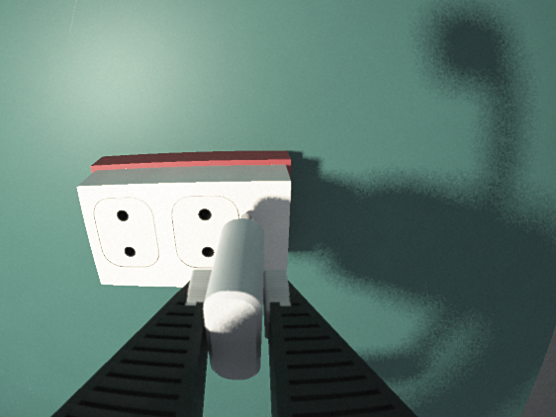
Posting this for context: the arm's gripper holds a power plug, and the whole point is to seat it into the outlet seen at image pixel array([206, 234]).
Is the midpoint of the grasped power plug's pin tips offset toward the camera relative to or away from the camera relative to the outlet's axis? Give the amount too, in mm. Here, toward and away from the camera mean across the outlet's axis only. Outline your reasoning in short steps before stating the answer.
Leading end at [246, 236], outlet at [206, 234]
Gap along the axis ≈ 2.8 mm
Pushed straight in, it lands at [246, 233]
Its miss has a component of 5.3 px toward the camera
Scale that way ≈ 1.97 px/mm
Offset = 5.3 / 1.97 = 2.7 mm
Final answer: 2.7 mm toward
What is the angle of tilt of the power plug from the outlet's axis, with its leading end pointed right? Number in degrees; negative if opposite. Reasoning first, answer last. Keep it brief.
Leading end at [246, 236]
50 mm back along its center line: [236, 319]
If it were straight, that would be at [245, 316]
The difference has a component of 8.0 px left
At about 3.2 px/mm, that's 8.0 / 3.2 = 2.5 mm
Its rear end leans asin(2.5 / 50) = 3° that way, so its leading end points right
Final answer: 3
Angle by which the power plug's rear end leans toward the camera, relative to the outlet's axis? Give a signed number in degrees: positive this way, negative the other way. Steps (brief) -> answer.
Leading end at [246, 236]
50 mm back along its center line: [236, 319]
If it were straight, that would be at [245, 316]
The difference has a component of 4.3 px away from the camera
At about 2.31 px/mm, that's 4.3 / 2.31 = 1.9 mm
Its rear end leans asin(1.9 / 50) = 2° that way, so its leading end points toward the camera
Final answer: -2
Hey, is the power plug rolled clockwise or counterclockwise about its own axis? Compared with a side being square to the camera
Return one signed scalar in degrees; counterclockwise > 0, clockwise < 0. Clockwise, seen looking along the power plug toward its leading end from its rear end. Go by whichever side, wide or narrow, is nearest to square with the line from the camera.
6
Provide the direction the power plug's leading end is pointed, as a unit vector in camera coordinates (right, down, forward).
[0.06, -0.47, 0.88]
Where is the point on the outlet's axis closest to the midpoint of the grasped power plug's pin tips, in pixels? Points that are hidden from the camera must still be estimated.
[205, 237]
